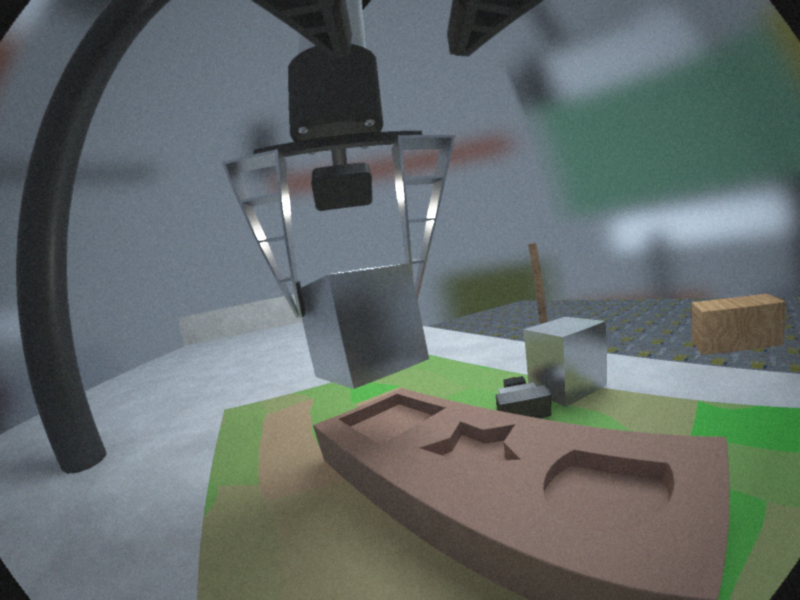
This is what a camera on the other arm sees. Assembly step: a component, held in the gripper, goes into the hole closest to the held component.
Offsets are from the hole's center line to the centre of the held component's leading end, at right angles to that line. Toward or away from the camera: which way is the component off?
Toward the camera
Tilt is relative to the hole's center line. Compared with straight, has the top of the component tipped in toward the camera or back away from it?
It has tipped 3 degrees back away from the camera.
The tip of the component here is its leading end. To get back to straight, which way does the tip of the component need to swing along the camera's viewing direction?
Away from the camera
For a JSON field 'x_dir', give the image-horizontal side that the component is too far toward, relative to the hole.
left
